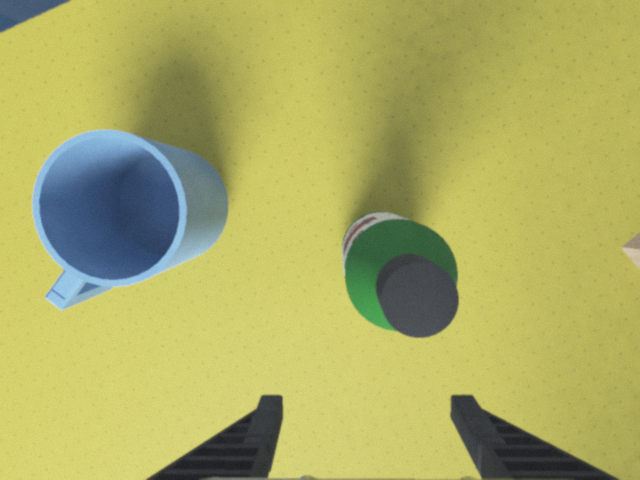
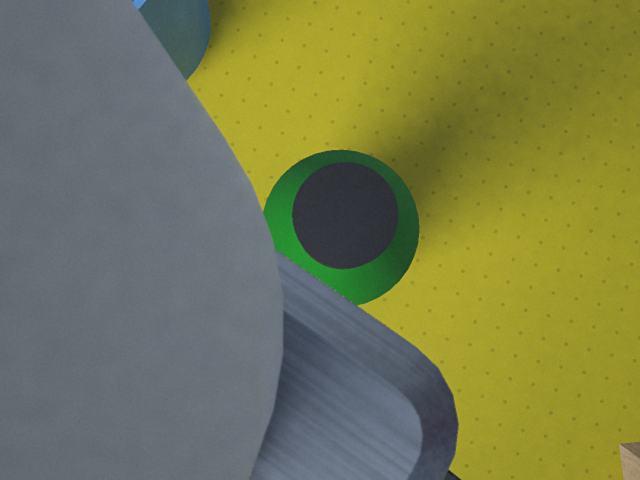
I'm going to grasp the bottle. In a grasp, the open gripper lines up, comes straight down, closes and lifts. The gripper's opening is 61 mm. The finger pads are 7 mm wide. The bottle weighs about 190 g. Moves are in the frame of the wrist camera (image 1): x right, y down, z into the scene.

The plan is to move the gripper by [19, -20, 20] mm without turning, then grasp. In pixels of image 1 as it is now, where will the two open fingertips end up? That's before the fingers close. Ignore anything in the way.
[332, 339] and [480, 338]

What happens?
The fingers miss it, and close on air.

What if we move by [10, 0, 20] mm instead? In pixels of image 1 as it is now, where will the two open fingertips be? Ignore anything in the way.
[311, 388] and [459, 388]

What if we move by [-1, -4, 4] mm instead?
[281, 391] and [443, 390]

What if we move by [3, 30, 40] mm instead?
[296, 438] and [429, 438]
